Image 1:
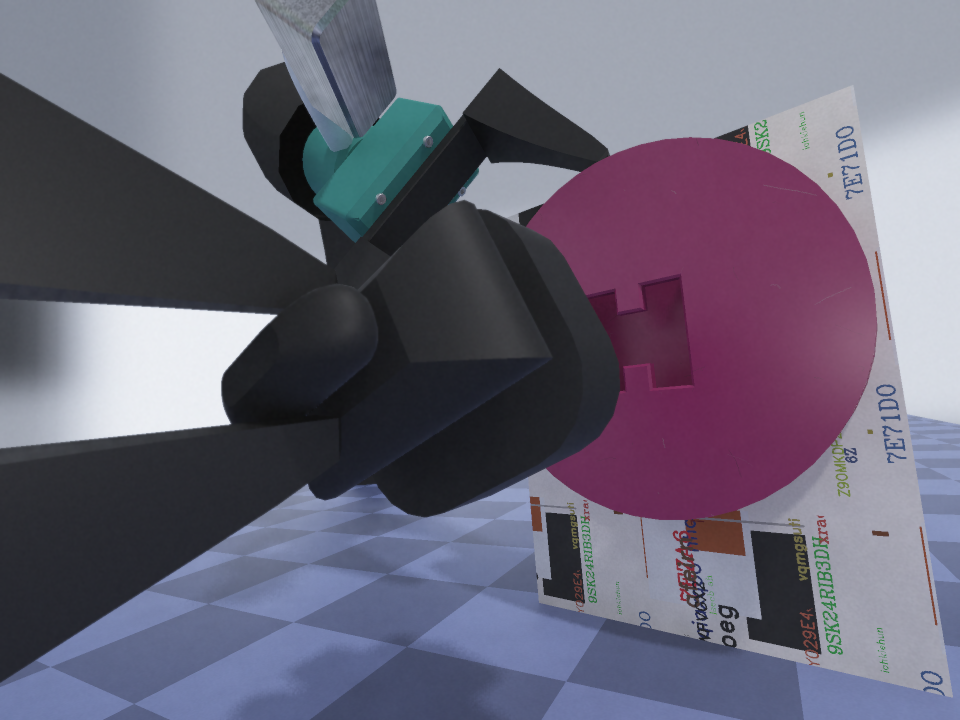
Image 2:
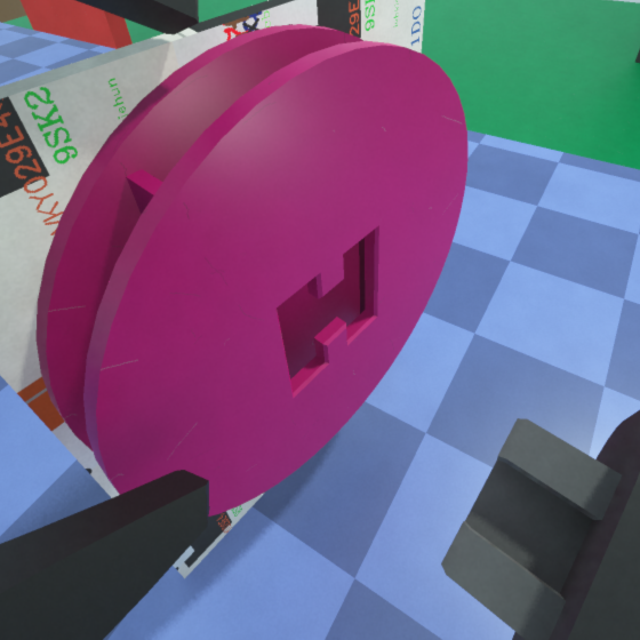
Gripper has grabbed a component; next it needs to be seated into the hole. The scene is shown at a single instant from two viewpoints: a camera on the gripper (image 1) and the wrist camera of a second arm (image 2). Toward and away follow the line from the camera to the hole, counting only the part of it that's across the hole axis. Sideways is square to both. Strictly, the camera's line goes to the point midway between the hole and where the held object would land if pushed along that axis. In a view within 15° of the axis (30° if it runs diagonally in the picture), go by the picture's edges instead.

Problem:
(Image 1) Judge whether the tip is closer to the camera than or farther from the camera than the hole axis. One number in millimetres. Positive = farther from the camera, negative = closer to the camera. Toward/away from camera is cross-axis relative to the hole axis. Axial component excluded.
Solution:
8.4
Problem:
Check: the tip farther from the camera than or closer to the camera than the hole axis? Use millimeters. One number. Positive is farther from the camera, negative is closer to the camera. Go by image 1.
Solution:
8.4
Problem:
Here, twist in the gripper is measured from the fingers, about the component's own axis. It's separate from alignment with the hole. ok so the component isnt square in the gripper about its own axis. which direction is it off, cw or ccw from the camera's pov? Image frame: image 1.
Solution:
ccw
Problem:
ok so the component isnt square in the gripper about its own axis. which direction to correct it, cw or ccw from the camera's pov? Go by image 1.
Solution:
cw
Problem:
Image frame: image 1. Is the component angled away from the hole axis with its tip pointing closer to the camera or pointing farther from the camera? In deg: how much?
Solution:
farther, 3 degrees
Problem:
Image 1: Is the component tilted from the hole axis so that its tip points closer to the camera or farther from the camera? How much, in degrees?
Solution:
farther, 3 degrees
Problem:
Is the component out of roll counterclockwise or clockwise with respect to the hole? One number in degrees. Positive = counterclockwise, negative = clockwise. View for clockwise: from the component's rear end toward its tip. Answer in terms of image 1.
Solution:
23
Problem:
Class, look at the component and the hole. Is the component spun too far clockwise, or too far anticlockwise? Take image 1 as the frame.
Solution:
anticlockwise
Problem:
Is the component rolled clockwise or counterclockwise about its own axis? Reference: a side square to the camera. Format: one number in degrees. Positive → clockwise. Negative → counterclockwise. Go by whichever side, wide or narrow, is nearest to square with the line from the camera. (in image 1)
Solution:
-29
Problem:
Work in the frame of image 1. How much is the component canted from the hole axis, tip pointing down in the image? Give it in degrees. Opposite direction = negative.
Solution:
0
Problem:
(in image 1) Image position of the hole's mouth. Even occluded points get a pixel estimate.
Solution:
(632, 338)
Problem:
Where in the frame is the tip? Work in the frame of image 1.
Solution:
(524, 367)
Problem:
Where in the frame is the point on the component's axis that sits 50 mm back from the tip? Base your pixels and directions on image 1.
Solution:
(377, 367)
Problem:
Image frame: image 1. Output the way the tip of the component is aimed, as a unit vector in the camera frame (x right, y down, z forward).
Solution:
[0.60, 0.01, 0.80]
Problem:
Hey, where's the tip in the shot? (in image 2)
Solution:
(481, 490)
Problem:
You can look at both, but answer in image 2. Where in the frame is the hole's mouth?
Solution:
(335, 313)
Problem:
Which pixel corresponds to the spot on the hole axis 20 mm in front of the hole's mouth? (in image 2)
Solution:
(400, 356)
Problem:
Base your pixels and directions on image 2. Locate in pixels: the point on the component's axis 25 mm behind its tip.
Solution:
(613, 582)
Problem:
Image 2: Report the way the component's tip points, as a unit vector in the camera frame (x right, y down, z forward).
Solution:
[-0.79, -0.40, 0.47]
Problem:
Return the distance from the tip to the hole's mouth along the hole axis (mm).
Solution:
47.8 mm
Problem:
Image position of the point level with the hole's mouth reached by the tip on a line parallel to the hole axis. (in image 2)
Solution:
(309, 361)
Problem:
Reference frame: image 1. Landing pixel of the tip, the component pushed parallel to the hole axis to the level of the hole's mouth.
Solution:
(605, 369)
